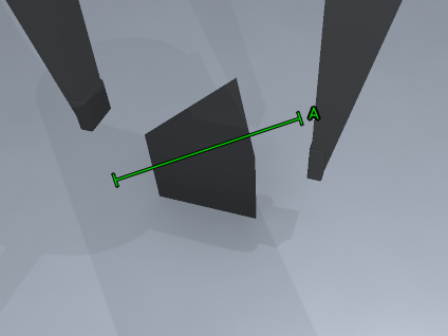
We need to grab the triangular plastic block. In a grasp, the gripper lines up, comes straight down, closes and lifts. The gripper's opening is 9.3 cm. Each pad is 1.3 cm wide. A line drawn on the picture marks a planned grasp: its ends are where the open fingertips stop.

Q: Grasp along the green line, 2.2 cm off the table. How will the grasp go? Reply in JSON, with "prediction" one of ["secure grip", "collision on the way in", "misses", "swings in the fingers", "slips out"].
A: {"prediction": "secure grip"}
